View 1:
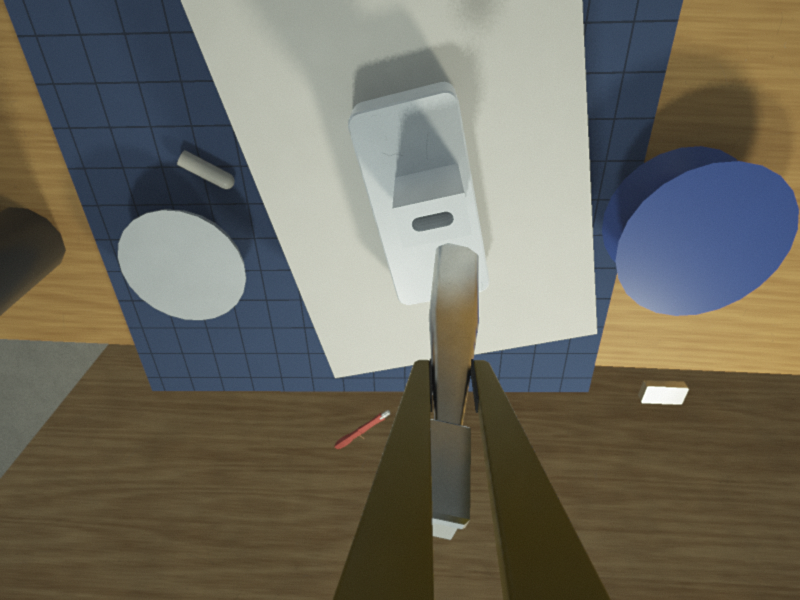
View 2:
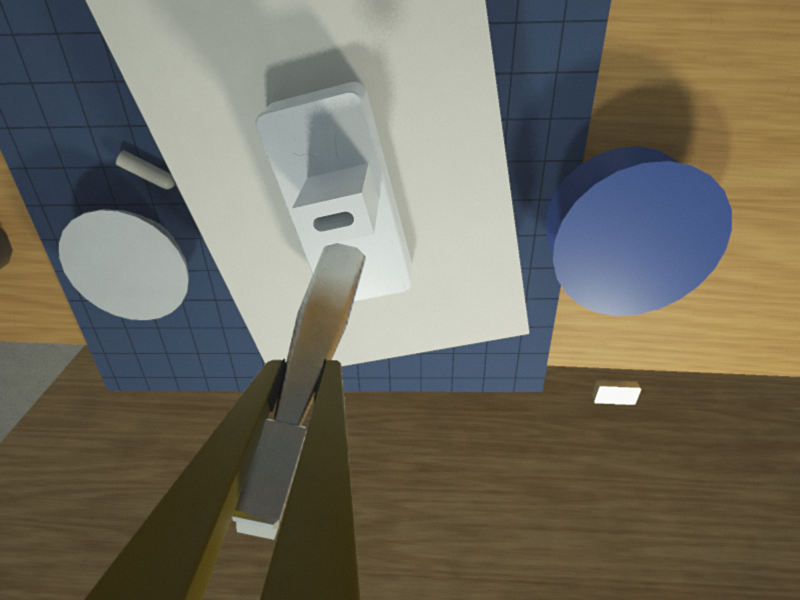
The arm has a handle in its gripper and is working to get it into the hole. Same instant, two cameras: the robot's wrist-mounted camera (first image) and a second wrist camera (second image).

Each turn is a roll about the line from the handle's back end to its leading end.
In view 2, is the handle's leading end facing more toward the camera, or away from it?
away
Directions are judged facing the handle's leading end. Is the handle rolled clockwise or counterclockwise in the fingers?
counterclockwise
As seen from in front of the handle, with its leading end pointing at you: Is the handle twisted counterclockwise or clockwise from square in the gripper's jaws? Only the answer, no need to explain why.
counterclockwise
